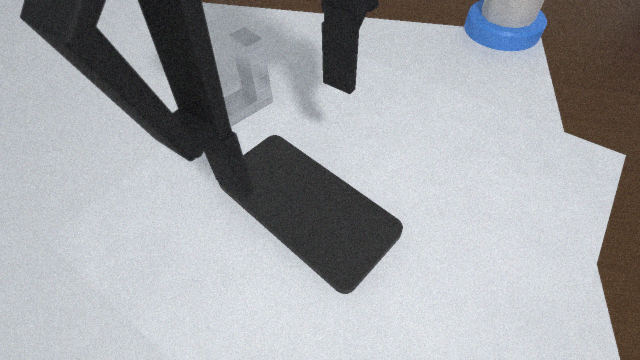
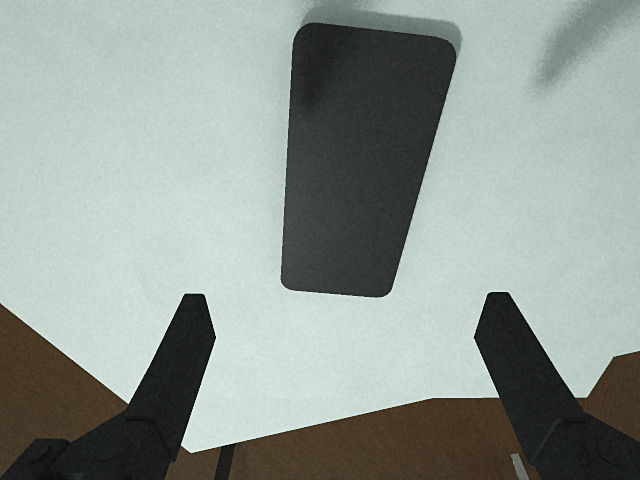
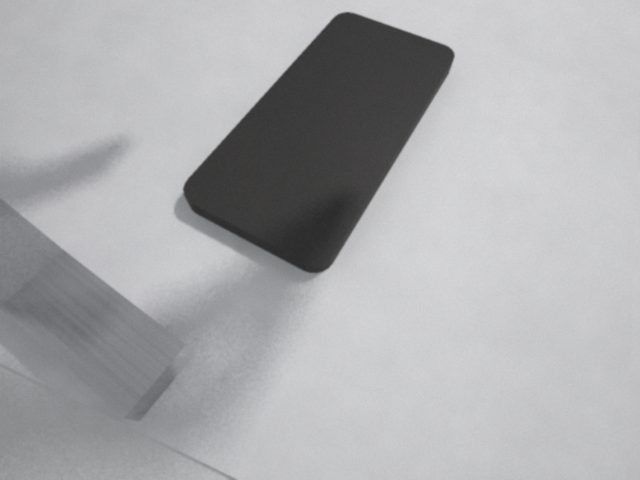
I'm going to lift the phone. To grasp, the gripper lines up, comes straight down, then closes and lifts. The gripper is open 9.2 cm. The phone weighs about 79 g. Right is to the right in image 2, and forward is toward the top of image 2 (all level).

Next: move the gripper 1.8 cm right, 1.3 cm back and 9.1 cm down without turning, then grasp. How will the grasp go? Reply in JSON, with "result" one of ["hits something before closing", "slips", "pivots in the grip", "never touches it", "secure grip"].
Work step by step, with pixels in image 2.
Open fingertips: (287, 217) and (448, 216)
Their height above the table: 0.7 cm
Way in: a finger hits the phone at (285, 203).
Answer: {"result": "hits something before closing"}

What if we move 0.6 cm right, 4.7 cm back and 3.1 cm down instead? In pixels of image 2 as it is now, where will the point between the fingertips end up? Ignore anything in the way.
(351, 338)

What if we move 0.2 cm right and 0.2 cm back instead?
(349, 320)

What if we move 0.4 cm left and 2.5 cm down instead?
(332, 269)
